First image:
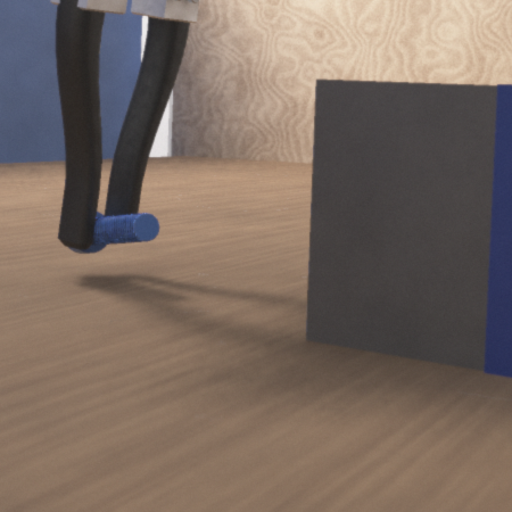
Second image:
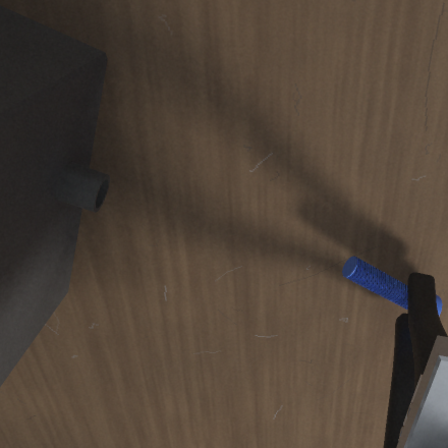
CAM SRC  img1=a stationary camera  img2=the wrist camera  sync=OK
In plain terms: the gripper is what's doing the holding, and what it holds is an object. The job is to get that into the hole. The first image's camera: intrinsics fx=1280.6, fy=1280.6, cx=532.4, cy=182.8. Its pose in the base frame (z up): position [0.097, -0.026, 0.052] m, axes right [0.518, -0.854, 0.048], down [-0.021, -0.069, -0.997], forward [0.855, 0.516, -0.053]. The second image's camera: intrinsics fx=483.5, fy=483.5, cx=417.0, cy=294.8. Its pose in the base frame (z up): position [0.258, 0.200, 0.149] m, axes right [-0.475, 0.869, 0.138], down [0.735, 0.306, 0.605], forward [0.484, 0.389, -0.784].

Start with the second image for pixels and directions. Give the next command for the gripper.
Swing the object's back end 8 degrees up in the image and 14 degrees closer to the camera, pivoting on its tip. Move the object 4 mm down in the image and 1 mm farther from the camera. Then slide it straight in.
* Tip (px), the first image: (147, 227)
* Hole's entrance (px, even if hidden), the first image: (361, 245)
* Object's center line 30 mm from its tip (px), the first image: (95, 231)
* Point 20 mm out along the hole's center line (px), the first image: (299, 237)
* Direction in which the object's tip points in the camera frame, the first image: [0.70, -0.06, -0.71]
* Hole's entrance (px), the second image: (102, 193)
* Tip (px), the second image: (349, 266)
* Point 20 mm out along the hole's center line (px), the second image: (180, 220)
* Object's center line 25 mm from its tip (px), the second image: (404, 296)
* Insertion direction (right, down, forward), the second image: [-0.87, -0.31, -0.39]
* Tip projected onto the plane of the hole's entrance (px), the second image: (106, 179)
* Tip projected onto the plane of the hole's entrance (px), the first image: (352, 252)
